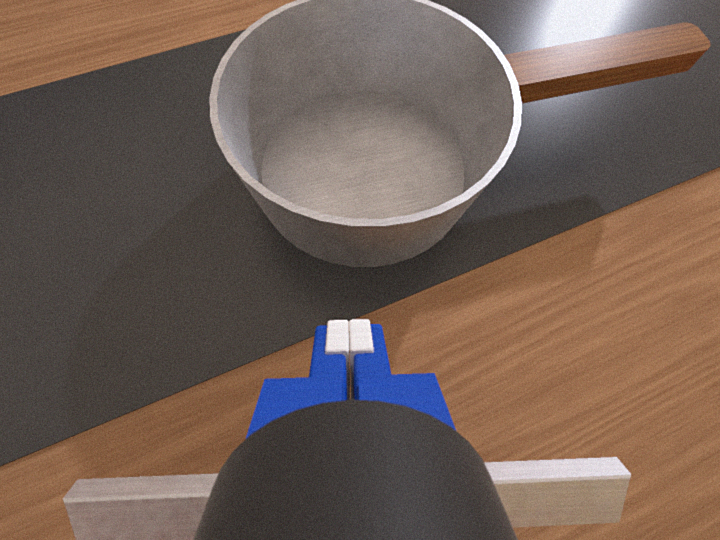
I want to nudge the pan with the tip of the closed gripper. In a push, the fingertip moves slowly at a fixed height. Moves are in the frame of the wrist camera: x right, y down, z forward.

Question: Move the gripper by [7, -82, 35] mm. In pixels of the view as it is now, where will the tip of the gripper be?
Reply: [367, 157]

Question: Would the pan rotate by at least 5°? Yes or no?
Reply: No

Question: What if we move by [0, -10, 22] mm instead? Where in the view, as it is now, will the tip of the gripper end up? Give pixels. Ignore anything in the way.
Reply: [350, 315]

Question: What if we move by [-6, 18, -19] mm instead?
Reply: [329, 414]

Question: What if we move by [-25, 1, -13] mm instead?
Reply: [277, 357]

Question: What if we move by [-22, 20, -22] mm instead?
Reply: [280, 422]

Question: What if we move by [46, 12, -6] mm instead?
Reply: [475, 385]

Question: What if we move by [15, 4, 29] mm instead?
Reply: [384, 345]

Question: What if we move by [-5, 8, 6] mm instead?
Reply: [337, 366]

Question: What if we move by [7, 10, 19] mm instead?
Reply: [365, 362]
